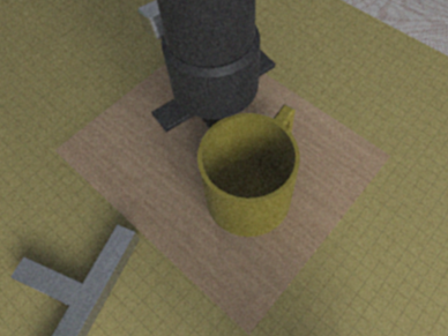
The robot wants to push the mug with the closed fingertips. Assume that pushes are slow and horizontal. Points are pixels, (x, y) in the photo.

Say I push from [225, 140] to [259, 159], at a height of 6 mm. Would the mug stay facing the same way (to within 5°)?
No
